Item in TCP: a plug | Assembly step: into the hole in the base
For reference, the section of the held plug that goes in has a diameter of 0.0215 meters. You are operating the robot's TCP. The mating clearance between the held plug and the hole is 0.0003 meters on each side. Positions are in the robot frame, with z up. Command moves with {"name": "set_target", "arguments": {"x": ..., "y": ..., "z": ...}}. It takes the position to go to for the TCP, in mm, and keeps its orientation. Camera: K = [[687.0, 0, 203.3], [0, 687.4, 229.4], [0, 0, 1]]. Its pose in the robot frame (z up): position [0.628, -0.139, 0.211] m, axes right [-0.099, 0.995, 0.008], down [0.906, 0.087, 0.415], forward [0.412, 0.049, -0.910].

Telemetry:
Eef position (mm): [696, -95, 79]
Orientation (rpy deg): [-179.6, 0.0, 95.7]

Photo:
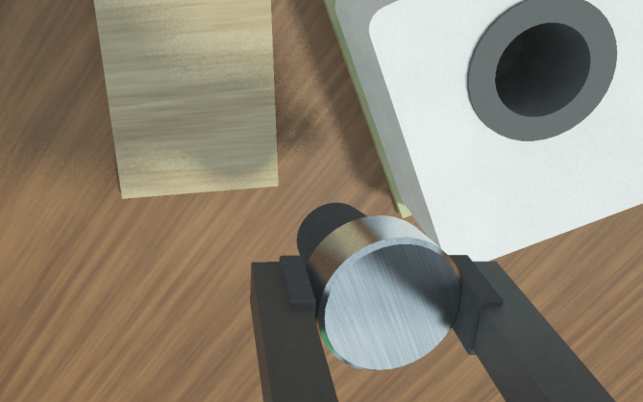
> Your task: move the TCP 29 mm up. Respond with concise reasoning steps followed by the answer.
Now at [696, -95, 79]
Move by [0, 0, 29]
x: 696 + 0 = 696
y: -95 + 0 = -95
z: 79 + 29 = 108
Final answer: {"name": "set_target", "arguments": {"x": 696, "y": -95, "z": 108}}

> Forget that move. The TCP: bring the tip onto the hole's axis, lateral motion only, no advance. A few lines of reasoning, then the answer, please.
Now at [696, -95, 79]
Move by [-44, 44, 0]
x: 696 - 44 = 652
y: -95 + 44 = -51
z: 79 + 0 = 79
Final answer: {"name": "set_target", "arguments": {"x": 652, "y": -51, "z": 79}}
